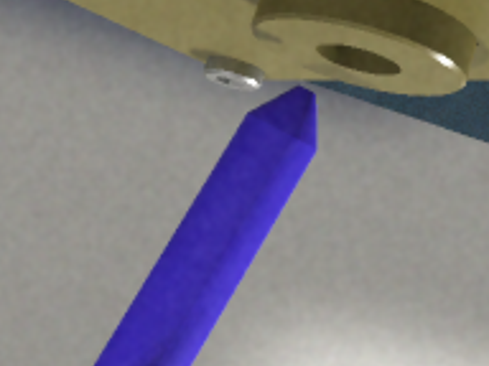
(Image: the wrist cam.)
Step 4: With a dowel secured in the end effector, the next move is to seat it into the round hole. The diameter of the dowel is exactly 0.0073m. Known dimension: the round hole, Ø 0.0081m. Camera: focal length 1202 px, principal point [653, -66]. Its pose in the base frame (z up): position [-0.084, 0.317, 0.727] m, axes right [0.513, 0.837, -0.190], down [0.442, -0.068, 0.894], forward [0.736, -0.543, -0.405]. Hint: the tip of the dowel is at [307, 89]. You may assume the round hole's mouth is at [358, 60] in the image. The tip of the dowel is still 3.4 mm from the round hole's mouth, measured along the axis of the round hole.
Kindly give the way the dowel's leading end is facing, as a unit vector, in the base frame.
[0.05, 0.29, -0.96]

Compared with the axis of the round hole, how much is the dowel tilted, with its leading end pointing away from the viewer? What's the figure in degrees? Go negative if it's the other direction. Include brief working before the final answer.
If it were straight, the dowel would be seen about 77° from end-on
It's seen about 88° from end-on
Its tail end leans 88 - 77 = 11° away from the viewer, so its leading end points toward the viewer
Answer: -11

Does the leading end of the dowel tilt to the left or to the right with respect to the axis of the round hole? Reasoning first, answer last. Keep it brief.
Leading end at [307, 89]
20 mm back along its center line: [189, 286]
If it were straight, that would be at [237, 305]
The difference has a component of 52.6 px to the left
At about 11.67 px/mm, that's 52.6 / 11.67 = 4.5 mm
Its tail end leans asin(4.5 / 20) = 13° that way, so its leading end points to the right
Answer: Right

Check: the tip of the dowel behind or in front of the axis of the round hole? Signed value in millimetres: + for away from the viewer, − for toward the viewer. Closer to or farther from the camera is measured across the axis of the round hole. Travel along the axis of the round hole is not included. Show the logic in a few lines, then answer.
Leading end at [307, 89], round hole at [358, 60]
Gap along the axis ≈ 3.4 mm
Pushed straight in, it lands at [318, 55]
Its miss has a component of 6.8 px away from the viewer
Scale that way ≈ 2.7 px/mm
Offset = 6.8 / 2.7 = 2.5 mm
Answer: 2.5

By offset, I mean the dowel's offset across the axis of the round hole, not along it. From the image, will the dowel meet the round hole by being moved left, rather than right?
No

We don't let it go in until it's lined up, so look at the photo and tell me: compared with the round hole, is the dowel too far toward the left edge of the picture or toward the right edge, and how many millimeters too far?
Toward the left edge, 3.7 mm

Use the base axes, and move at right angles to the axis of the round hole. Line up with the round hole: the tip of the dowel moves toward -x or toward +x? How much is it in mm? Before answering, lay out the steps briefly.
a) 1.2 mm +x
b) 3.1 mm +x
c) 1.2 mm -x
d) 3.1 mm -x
Move to the right ≈ 3.7 mm, along [0.77, 0.64, 0.00]
Move away from the viewer ≈ -2.5 mm, along [0.64, -0.77, 0.00]
x: 3.7 × 0.77 + -2.5 × 0.64 = 1.2 mm
Answer: a

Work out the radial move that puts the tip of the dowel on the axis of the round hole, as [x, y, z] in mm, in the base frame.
[1.2, 4.3, 0.0]

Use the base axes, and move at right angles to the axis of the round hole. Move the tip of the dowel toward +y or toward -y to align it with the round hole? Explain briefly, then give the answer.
Move to the right ≈ 3.7 mm, along [0.77, 0.64, 0.00]
Move away from the viewer ≈ -2.5 mm, along [0.64, -0.77, 0.00]
y: 3.7 × 0.64 + -2.5 × -0.77 = 4.3 mm
Answer: +y
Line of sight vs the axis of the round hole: 75 deg
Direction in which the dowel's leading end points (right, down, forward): [0.45, -0.85, 0.27]
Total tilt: 17 deg
